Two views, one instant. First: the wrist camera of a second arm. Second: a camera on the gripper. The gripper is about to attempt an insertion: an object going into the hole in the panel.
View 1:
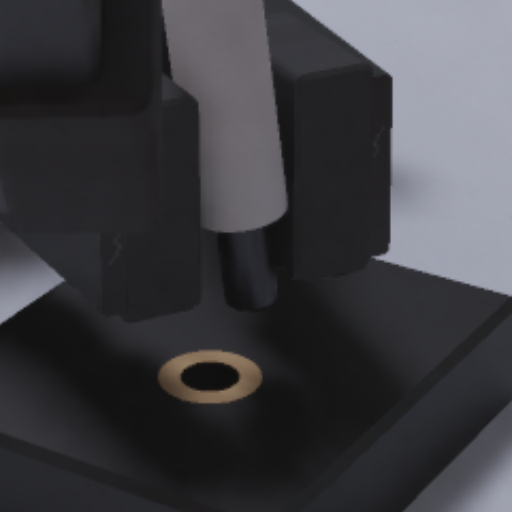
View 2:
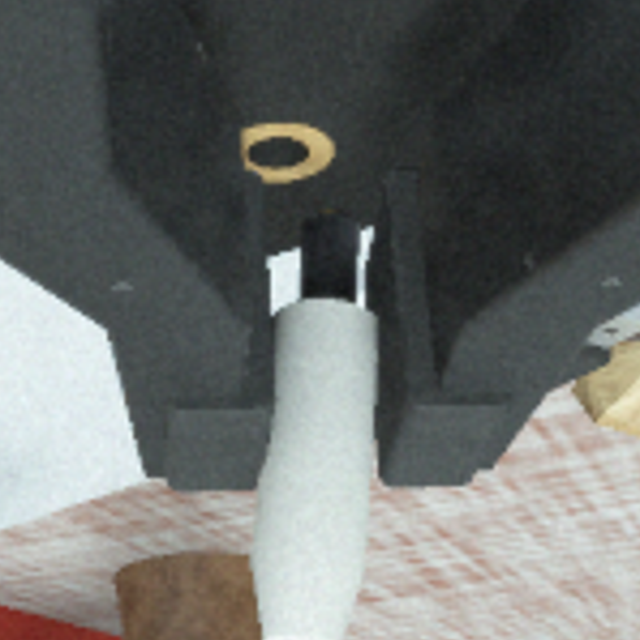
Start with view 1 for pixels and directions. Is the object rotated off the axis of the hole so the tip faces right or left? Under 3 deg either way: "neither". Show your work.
Tip at [252, 303]
30 mm back along its center line: [217, 36]
If it were straight, that would be at [253, 30]
The difference has a component of 36.7 px left
At about 10.3 px/mm, that's 36.7 / 10.3 = 3.6 mm
Its rear end leans asin(3.6 / 30) = 7° that way, so its tip points right
Final answer: right
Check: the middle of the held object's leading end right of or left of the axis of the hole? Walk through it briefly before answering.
Tip at [252, 303], hole at [210, 376]
Gap along the axis ≈ 7.5 mm
Pushed straight in, it lands at [252, 367]
Its miss has a component of 42.0 px right
Scale that way ≈ 9.66 px/mm
Offset = 42.0 / 9.66 = 4.3 mm
Final answer: right
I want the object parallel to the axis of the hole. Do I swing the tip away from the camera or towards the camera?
towards
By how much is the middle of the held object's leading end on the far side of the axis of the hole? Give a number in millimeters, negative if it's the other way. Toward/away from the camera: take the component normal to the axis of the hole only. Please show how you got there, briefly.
View 1: tip at [252, 303], hole at [210, 376]
View 2: tip at [332, 220], hole at [278, 153]
Let g be the gap along the axis, d the offset away from view 1's camera, and s the offset to the right in view 1
s ≈ 4.3 mm
In view 1 it looks 7.5 mm out along the axis: 0.86 g + 0.5 d - 0.01 s = 7.5
In view 2 it looks 6.7 mm out along the axis: 0.85 g - 0.45 d + 0.27 s = 6.7
Solving: g = 7.6 mm, d = 2.0 mm
Final answer: +2.0
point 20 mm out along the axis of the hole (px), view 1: [209, 201]
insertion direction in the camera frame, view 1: [0.01, 0.92, 0.39]
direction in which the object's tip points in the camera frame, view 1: [0.13, 0.90, 0.42]
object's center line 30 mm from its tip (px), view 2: [311, 520]
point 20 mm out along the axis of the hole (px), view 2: [288, 340]
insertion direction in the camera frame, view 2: [-0.01, -0.93, 0.37]
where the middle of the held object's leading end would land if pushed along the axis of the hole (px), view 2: [327, 153]
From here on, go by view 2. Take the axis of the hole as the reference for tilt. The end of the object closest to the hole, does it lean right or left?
It leans right.
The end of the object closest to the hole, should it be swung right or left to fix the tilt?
It should be swung left.
